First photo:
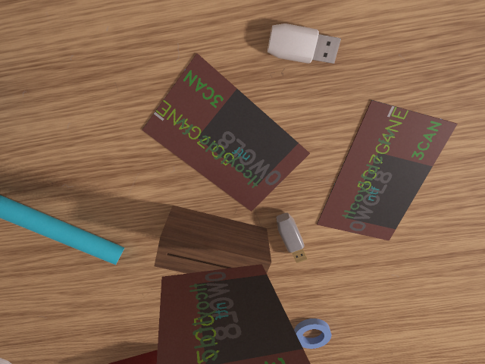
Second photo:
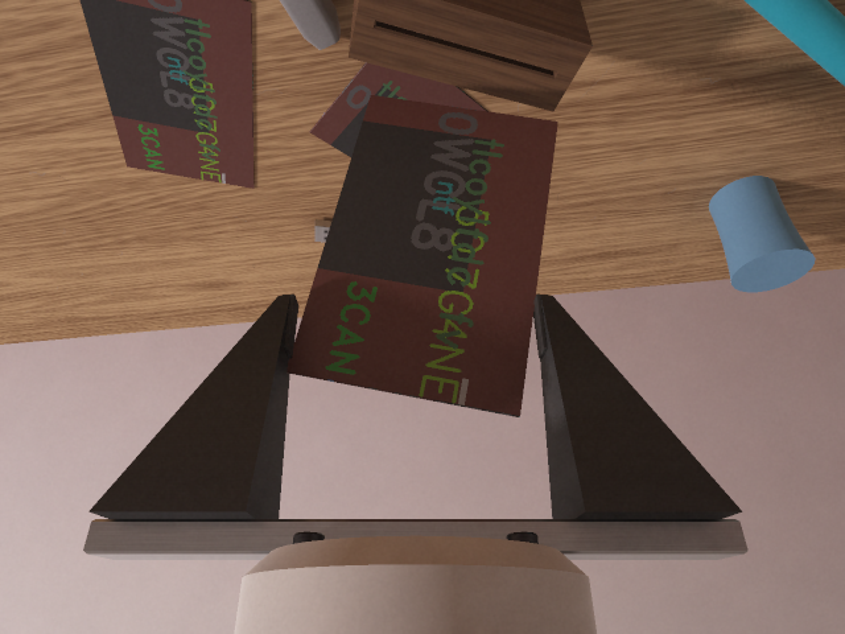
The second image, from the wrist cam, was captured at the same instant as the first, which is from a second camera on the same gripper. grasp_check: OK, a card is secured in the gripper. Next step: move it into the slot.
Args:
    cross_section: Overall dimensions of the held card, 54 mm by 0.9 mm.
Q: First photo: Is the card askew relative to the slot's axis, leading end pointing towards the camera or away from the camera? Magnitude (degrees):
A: away, 9°
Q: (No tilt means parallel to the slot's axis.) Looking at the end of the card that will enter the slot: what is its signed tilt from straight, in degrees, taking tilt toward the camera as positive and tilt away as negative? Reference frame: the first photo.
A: -9°
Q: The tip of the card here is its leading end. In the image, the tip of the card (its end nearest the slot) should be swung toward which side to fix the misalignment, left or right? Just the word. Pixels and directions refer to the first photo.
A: right
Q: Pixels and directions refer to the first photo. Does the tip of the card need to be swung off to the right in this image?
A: Yes.
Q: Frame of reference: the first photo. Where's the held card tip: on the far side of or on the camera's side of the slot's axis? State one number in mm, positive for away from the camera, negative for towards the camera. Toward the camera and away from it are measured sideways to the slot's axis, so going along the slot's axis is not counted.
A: -8.4
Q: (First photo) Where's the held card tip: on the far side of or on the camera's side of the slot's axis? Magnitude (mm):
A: camera's side, 8.4 mm
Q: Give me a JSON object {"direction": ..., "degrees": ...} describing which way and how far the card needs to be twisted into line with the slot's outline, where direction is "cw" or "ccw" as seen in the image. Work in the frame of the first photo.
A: {"direction": "cw", "degrees": 16}
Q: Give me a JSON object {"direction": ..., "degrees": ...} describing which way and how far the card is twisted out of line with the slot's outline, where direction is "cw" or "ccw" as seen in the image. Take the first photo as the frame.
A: {"direction": "ccw", "degrees": 16}
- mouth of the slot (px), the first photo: [212, 264]
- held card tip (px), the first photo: [213, 270]
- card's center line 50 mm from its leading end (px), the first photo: [228, 344]
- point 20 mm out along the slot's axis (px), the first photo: [209, 289]
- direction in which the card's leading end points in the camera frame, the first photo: [-0.20, -0.33, 0.92]
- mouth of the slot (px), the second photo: [469, 50]
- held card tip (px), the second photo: [463, 108]
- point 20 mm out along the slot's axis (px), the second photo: [473, 96]
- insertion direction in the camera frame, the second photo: [0.00, -0.87, 0.49]
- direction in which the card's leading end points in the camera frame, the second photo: [0.20, -0.91, 0.37]
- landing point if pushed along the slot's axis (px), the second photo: [460, 77]
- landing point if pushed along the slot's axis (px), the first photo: [215, 253]
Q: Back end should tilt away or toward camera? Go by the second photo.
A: toward
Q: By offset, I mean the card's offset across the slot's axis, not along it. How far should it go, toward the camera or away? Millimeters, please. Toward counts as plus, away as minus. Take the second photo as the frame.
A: +7.8 mm
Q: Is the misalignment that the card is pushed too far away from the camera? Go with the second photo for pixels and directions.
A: Yes
